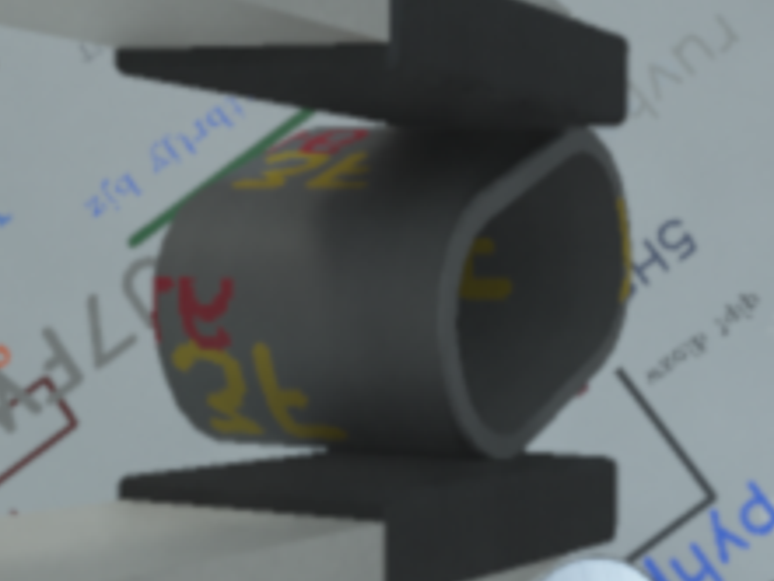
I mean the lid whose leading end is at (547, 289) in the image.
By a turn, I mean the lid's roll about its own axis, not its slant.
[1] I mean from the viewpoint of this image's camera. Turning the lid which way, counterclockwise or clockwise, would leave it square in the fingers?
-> clockwise
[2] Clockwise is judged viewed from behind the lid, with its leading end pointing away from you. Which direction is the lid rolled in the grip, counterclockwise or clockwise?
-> clockwise
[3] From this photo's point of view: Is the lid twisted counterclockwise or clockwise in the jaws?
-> counterclockwise
